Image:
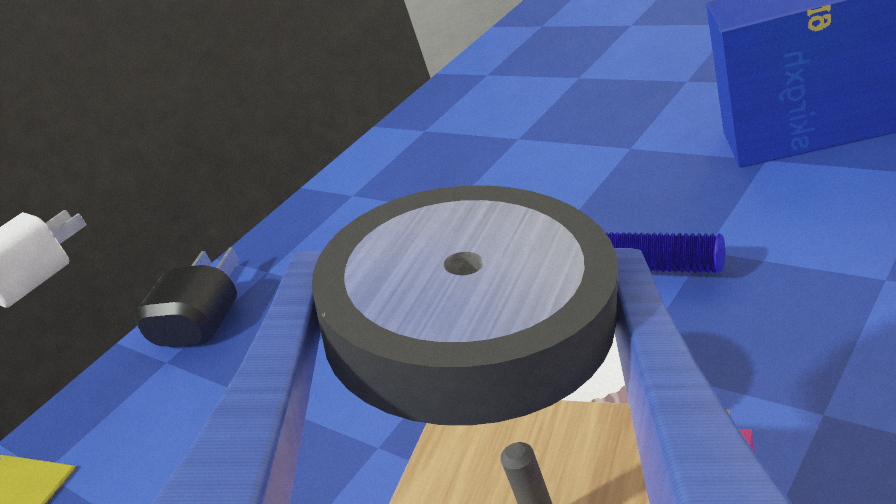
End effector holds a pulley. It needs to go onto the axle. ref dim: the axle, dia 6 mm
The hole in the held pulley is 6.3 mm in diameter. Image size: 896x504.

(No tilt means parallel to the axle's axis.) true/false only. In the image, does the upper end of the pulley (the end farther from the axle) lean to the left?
false
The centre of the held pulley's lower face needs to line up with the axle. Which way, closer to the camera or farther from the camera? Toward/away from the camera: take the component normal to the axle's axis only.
closer
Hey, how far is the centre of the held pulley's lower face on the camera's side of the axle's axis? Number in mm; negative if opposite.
-4.9
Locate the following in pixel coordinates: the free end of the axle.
(515, 450)
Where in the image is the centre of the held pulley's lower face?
(468, 322)
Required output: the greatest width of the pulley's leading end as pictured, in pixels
290 px
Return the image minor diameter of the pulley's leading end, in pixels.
188 px
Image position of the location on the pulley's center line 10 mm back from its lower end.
(464, 272)
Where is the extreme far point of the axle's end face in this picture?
(512, 443)
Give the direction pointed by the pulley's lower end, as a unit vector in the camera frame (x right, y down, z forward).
[0.07, 0.82, 0.57]
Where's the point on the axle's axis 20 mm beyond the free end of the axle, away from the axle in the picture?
(484, 369)
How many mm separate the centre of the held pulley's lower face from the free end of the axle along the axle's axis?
26.5 mm
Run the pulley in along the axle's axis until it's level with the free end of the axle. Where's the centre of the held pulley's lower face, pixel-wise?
(509, 431)
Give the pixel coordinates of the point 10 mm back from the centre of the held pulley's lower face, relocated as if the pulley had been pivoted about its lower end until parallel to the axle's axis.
(450, 275)
